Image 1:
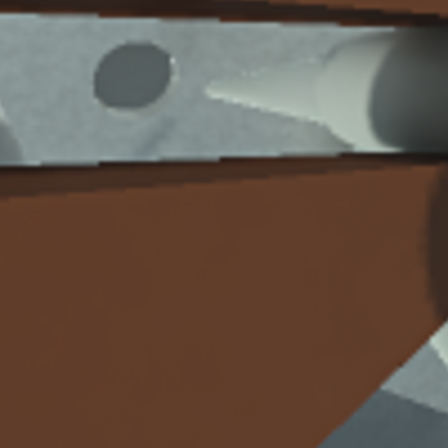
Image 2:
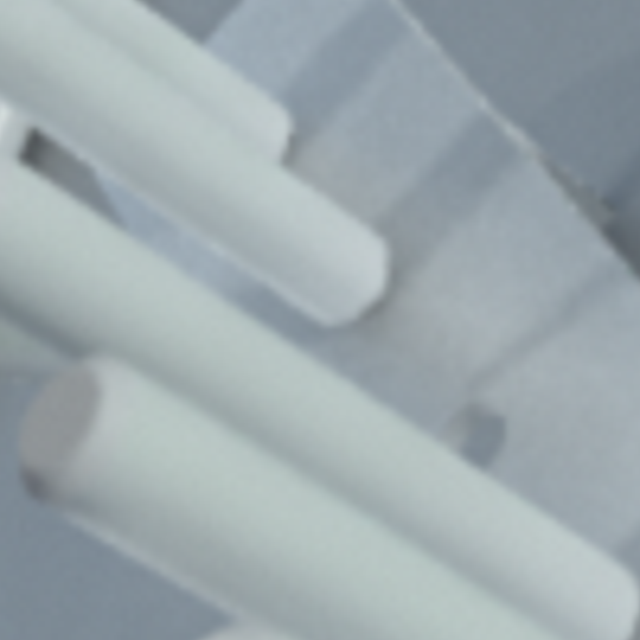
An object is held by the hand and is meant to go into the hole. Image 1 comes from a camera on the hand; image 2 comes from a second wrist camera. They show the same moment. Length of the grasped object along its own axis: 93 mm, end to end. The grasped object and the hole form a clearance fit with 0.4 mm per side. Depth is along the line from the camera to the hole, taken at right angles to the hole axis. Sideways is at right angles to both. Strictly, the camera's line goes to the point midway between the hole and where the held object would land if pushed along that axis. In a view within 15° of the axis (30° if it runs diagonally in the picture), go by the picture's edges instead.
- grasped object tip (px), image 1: x=212, y=89
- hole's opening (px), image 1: x=135, y=81
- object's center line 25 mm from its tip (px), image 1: x=305, y=89
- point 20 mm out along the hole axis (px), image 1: x=196, y=177
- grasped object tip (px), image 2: x=380, y=409
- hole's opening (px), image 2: x=470, y=441
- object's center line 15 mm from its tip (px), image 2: x=196, y=378
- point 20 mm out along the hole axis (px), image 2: x=263, y=301
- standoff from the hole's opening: 4.3 mm
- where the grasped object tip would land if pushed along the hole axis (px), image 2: x=422, y=437
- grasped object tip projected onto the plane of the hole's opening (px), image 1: x=199, y=70

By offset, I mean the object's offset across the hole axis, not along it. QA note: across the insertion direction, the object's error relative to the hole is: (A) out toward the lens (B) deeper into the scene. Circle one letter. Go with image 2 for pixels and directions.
B

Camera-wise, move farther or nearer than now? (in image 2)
Nearer

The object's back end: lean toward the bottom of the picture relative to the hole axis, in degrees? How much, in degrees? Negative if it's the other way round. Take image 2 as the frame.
19

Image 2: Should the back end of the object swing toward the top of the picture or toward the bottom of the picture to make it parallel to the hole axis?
up
